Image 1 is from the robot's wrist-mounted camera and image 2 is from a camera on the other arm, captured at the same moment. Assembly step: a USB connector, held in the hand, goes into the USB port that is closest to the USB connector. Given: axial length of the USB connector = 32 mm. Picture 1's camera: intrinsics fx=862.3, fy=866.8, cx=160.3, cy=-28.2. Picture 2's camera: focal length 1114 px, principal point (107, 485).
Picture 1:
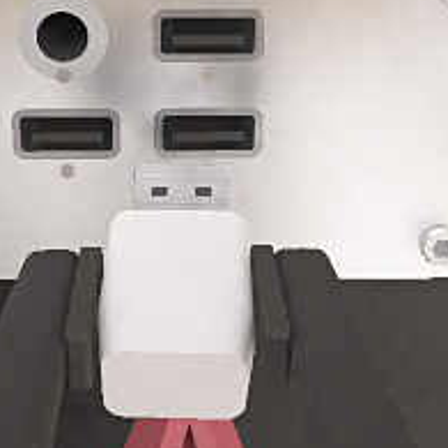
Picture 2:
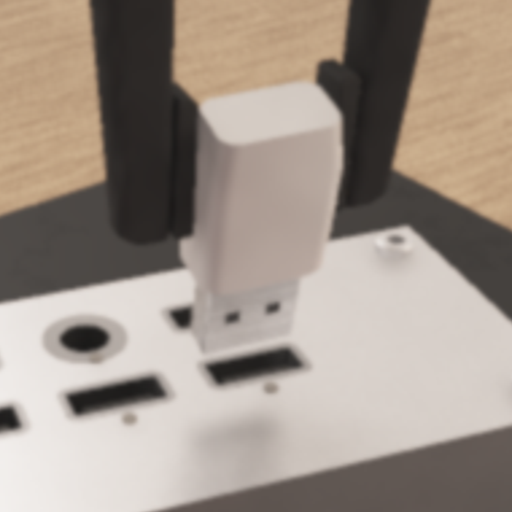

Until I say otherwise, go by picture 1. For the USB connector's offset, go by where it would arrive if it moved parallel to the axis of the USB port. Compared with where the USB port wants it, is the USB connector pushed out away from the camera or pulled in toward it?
Pushed out
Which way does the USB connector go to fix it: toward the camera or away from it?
Toward the camera, 2.6 mm.
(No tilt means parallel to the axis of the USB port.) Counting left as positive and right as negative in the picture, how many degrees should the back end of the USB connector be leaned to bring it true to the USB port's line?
-3°
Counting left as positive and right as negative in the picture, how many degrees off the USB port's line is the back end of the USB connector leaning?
3°
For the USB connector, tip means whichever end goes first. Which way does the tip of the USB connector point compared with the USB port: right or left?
Right
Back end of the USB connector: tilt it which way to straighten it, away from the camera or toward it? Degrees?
Toward the camera, 10°
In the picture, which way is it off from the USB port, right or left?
left
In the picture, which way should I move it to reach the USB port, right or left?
right
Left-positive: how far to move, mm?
-3.7 mm
